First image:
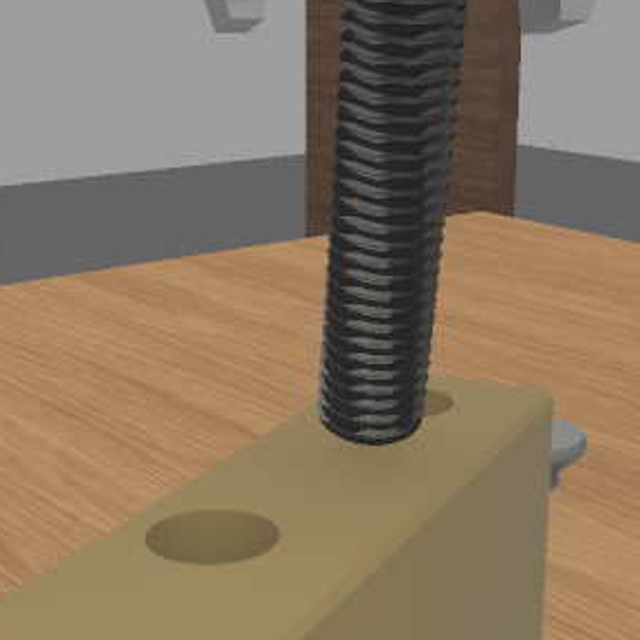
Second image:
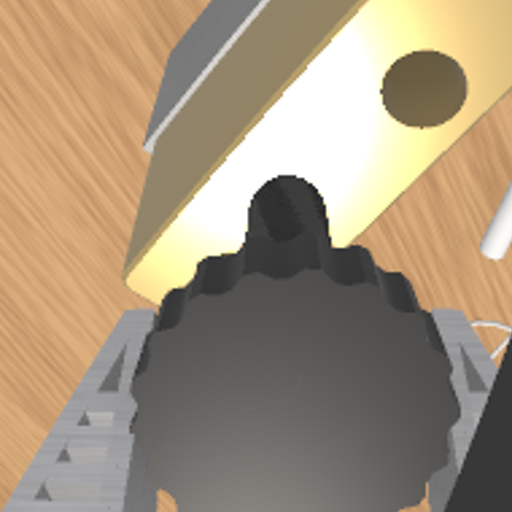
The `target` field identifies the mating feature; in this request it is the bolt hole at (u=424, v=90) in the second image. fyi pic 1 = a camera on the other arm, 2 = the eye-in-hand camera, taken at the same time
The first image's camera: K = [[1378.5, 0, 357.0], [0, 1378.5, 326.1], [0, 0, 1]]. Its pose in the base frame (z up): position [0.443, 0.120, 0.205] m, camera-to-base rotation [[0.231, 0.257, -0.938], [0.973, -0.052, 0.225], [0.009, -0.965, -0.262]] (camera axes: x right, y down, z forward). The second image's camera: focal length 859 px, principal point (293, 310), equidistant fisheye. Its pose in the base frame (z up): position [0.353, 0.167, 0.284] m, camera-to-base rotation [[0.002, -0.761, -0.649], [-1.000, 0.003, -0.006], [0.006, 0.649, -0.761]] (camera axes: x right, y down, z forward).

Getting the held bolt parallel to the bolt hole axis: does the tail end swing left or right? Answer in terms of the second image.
left
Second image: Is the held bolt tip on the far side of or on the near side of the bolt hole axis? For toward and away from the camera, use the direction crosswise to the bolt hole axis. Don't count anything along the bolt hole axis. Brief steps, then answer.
The second image: leading end at (287, 210), bolt hole at (424, 90)
The first image: leading end at (370, 416), bolt hole at (212, 535)
Let g be the gap along the axis, d the offset away from the second image's camera, and s the offset to the right in the second image
s ≈ -30.2 mm
In the second image it looks 15.1 mm out along the axis: 0.46 g + 0.87 d + 0.17 s = 15.1
In the first image it looks 16.7 mm out along the axis: 0.92 g + 0.39 d - 0.11 s = 16.7
Solving: g = 6.0 mm, d = 20.1 mm
=> far side
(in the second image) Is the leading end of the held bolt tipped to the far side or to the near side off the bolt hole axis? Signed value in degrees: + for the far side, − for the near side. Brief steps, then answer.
Leading end at (287, 210)
50 mm back along its center line: (290, 309)
If it were straight, that would be at (287, 387)
The difference has a component of 67.8 px to the near side
At about 4.81 px/mm, that's 67.8 / 4.81 = 14.1 mm
Its tail end leans asin(14.1 / 50) = 16° that way, so its leading end points to the far side
=> +16
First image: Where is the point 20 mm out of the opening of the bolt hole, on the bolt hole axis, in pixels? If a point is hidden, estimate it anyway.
(209, 387)
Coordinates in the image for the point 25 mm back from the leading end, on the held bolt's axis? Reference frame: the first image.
(382, 268)
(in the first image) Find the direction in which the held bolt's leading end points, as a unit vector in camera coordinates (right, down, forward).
[-0.07, 0.85, 0.52]
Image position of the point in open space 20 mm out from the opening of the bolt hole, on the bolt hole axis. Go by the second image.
(439, 139)
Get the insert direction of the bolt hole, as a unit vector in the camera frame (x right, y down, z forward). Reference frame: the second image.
[-0.01, -0.65, 0.76]
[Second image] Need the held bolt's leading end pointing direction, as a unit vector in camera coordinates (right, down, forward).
[-0.02, -0.40, 0.92]
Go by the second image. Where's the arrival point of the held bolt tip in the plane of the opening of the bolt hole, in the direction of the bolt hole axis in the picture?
(287, 194)
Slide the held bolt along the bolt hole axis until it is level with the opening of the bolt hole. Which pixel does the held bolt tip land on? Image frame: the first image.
(369, 454)
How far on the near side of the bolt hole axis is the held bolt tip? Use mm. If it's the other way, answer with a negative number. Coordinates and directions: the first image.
-29.1
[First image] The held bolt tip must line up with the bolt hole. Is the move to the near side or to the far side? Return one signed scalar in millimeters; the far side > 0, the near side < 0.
-29.1
